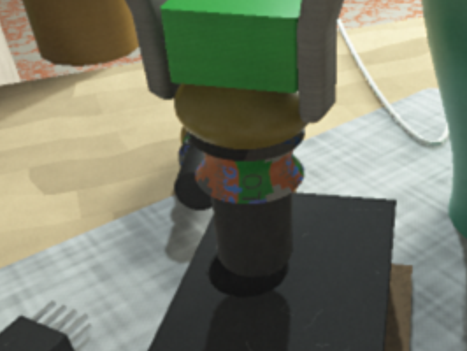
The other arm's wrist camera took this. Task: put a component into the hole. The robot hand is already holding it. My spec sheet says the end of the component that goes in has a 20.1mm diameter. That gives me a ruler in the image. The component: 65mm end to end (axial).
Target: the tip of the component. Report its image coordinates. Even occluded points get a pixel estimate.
(255, 253)
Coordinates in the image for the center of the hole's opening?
(247, 268)
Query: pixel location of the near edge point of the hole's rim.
(250, 295)
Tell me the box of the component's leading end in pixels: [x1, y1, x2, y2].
[220, 231, 290, 276]
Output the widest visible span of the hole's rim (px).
79 px
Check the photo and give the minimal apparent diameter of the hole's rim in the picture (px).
52 px
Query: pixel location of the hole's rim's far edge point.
(245, 243)
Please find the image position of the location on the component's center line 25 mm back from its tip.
(250, 174)
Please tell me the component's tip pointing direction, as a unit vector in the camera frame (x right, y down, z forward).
[-0.01, 0.75, 0.66]
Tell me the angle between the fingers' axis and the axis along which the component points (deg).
2°
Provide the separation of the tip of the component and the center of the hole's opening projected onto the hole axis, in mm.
9.4 mm
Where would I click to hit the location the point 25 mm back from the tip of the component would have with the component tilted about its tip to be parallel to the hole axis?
(246, 174)
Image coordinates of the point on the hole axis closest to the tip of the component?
(244, 243)
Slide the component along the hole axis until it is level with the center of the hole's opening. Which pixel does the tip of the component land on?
(258, 278)
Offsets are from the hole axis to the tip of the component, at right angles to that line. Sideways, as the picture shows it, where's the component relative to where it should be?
Too far right
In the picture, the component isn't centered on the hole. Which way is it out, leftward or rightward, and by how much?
Rightward, 2.6 mm
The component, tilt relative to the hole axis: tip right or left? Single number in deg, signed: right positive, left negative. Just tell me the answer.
-2
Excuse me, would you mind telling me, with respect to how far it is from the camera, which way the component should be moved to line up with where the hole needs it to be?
Farther from the camera
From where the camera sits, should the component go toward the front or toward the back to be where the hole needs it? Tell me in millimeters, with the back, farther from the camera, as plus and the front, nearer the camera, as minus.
+4.9 mm
